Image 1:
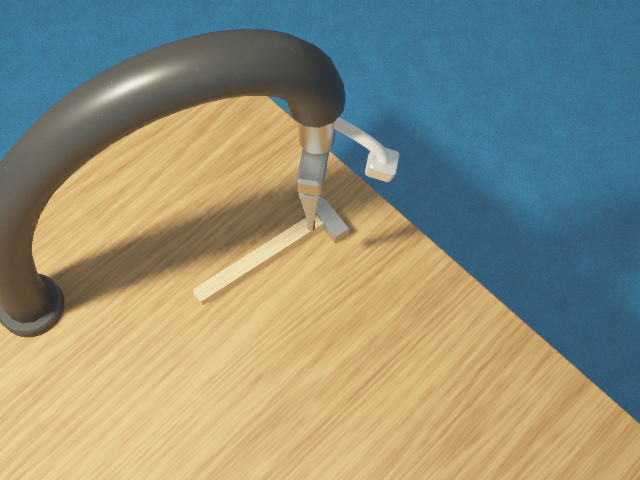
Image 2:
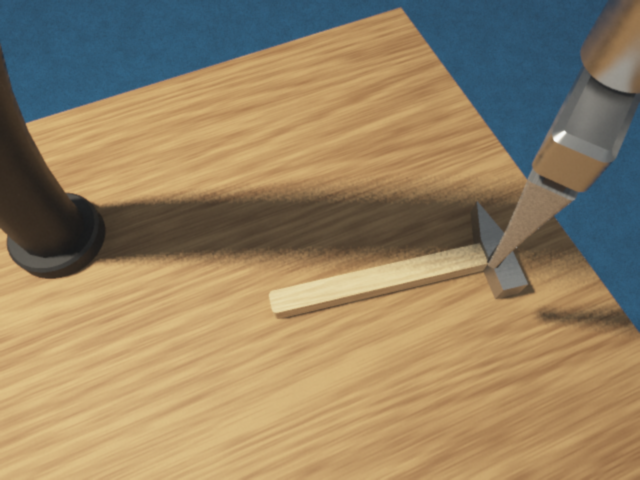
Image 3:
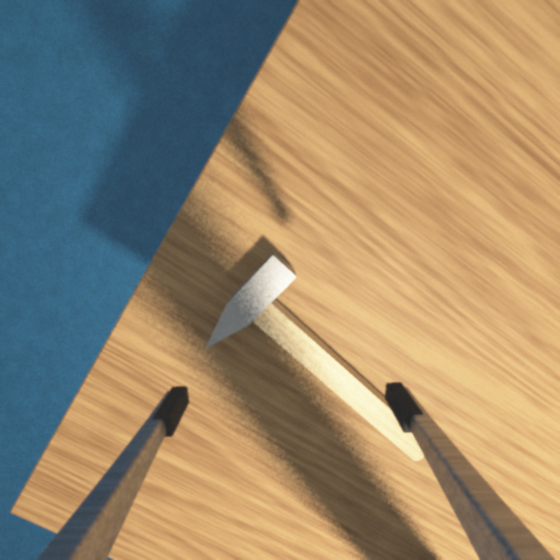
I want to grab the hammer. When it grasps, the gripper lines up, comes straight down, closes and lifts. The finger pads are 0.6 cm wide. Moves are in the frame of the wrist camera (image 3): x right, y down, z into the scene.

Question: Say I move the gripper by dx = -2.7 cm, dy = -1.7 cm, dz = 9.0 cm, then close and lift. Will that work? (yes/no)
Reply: no

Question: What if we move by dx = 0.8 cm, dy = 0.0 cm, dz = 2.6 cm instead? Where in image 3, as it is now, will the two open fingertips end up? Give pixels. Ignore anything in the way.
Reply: [220, 373] and [380, 370]

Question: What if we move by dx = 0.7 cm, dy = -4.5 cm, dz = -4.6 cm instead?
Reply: [157, 295] and [481, 288]
